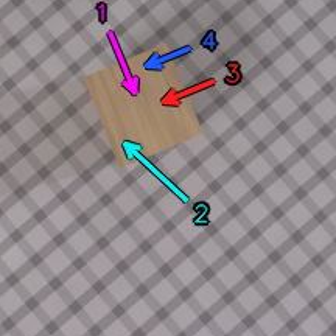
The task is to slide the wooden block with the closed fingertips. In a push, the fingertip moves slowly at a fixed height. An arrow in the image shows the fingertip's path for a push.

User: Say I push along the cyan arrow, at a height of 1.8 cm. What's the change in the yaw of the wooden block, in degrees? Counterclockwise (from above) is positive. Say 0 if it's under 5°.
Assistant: -24
